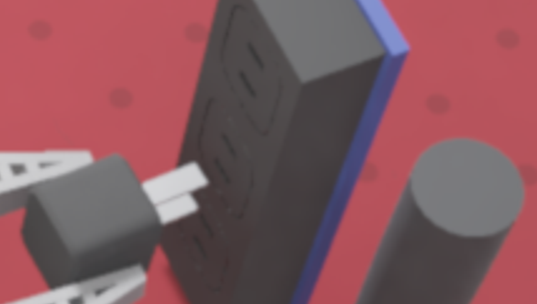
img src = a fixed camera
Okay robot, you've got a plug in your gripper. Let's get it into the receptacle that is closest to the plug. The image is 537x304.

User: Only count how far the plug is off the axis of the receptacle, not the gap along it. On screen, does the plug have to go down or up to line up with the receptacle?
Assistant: Up

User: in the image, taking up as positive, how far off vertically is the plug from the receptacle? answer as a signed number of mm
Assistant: -4.1 mm

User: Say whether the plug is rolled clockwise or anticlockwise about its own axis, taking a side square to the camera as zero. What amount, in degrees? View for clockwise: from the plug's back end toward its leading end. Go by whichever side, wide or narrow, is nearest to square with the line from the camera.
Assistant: anticlockwise, 24°

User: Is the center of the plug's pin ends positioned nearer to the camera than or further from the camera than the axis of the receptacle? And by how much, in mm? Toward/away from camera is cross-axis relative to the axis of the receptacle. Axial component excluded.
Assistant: nearer, 0.2 mm

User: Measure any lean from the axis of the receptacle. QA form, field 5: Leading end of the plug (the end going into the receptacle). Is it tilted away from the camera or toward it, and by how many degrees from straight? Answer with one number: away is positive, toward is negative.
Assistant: 5°

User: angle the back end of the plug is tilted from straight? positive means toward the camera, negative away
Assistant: +5°
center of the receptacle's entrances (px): [225, 159]
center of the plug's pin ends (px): [196, 187]
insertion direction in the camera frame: [0.93, -0.33, 0.19]
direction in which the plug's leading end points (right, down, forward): [0.90, -0.34, 0.27]
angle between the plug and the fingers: 9°
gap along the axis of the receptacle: 9.8 mm
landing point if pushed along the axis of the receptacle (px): [231, 174]
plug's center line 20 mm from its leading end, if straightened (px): [125, 213]
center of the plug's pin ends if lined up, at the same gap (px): [190, 171]
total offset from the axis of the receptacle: 4.1 mm
